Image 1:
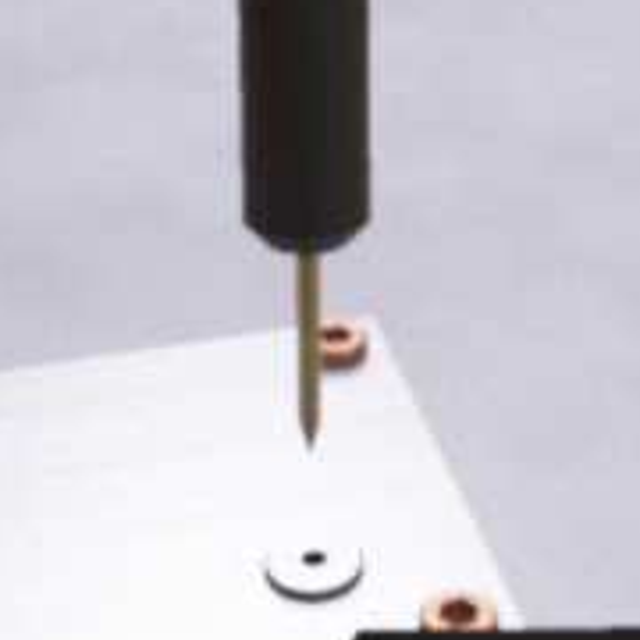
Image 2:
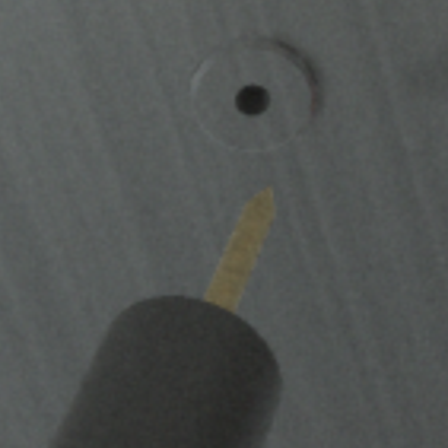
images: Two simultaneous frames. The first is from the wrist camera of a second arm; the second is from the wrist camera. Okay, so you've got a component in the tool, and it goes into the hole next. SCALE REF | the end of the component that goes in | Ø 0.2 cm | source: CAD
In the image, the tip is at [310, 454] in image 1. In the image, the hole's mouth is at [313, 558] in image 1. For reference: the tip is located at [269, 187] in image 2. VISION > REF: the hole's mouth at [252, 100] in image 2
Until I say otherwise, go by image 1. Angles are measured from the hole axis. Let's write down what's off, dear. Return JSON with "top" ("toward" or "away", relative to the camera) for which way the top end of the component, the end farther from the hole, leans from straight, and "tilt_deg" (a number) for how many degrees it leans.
{"top": "away", "tilt_deg": 14}
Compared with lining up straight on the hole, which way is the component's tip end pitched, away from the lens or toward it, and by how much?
Toward the lens, 14°
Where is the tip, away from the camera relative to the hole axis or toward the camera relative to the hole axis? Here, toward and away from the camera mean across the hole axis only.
Toward
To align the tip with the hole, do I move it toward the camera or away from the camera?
Away
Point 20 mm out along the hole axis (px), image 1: [310, 366]
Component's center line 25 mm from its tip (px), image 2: [168, 423]
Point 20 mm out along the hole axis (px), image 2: [257, 256]
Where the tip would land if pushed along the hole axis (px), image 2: [265, 101]
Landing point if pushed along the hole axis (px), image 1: [312, 565]
